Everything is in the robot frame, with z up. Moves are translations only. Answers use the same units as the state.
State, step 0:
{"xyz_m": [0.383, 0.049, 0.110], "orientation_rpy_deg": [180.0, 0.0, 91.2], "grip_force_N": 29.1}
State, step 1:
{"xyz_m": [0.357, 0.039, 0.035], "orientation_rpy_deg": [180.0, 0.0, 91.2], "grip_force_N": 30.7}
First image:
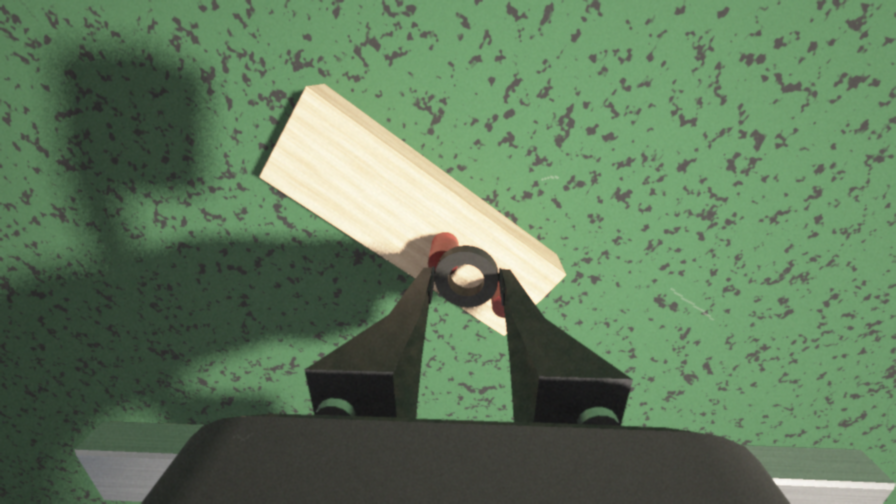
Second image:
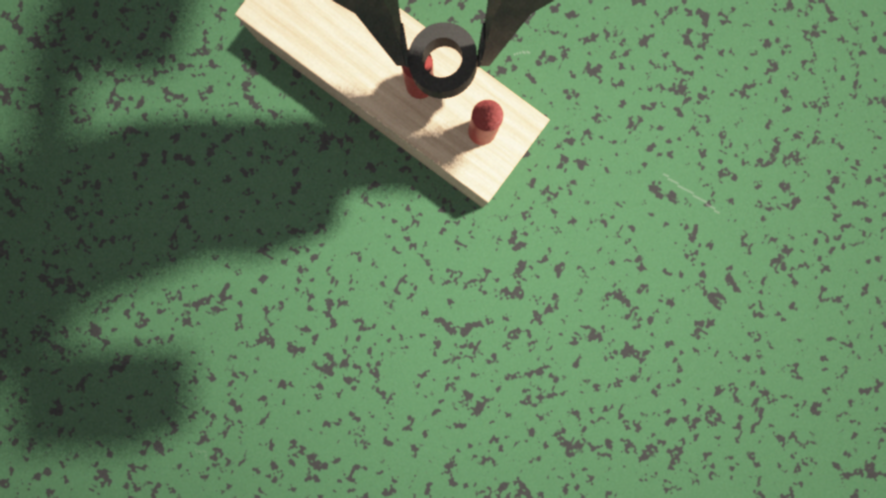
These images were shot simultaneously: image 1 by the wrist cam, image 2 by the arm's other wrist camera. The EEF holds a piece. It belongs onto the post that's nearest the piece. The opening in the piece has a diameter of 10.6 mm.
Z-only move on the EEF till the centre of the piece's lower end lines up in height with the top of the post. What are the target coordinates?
[0.357, 0.039, 0.033]

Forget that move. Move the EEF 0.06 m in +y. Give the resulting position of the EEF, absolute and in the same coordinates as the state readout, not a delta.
[0.357, 0.099, 0.035]

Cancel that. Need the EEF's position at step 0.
[0.383, 0.049, 0.110]

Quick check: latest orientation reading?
[180.0, 0.0, 91.2]
